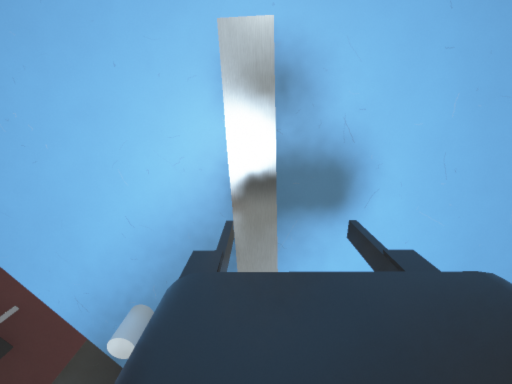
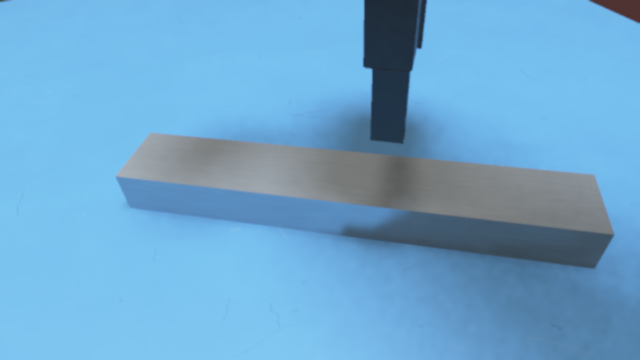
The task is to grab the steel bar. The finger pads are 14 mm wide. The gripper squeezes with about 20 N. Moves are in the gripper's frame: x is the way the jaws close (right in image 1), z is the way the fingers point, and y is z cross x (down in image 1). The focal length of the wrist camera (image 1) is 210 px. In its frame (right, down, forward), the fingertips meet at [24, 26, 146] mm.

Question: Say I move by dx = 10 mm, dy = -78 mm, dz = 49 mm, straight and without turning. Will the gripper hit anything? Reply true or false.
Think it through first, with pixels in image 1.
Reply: Path of the gripper's tip: [290, 228] to [297, 114]
Height above the table: 61 mm to 12 mm
After 72 mm, a finger hits the steel bar at [239, 129].
Answer: true

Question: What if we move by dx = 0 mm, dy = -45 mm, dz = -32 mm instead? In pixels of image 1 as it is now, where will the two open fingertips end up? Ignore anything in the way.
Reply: [223, 176] and [384, 175]

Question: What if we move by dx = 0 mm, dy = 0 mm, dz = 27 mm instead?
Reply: [237, 214] and [334, 213]

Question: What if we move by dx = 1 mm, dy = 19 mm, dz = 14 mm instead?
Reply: [238, 243] and [339, 242]

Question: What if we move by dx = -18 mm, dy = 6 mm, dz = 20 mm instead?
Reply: [214, 224] and [313, 224]

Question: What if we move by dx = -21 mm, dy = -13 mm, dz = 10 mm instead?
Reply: [205, 205] and [314, 205]

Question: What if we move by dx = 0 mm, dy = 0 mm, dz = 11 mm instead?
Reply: [235, 222] and [341, 221]

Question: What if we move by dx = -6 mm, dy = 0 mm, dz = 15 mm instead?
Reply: [228, 220] and [331, 219]

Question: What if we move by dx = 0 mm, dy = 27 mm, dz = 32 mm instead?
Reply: [238, 240] and [329, 239]
